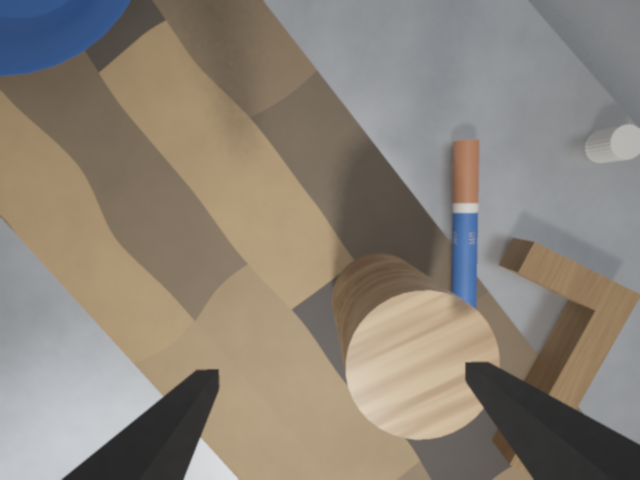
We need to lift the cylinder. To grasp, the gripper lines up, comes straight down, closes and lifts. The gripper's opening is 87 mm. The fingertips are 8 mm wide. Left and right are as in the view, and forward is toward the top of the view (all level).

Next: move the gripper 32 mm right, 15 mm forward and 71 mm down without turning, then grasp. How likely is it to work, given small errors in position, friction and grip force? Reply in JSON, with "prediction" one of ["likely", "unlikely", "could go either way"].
{"prediction": "could go either way"}

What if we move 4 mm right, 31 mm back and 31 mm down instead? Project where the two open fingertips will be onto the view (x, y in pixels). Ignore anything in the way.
[245, 413] and [443, 407]

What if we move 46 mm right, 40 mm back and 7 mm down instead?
[346, 470] and [572, 462]

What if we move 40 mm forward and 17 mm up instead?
[202, 273] and [491, 267]

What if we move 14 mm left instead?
[178, 378] and [424, 371]

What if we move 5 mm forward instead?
[219, 365] and [465, 358]

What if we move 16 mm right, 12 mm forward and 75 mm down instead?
[279, 294] and [441, 290]

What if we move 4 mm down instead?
[221, 372] and [460, 366]

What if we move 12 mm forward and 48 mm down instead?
[242, 307] and [426, 303]
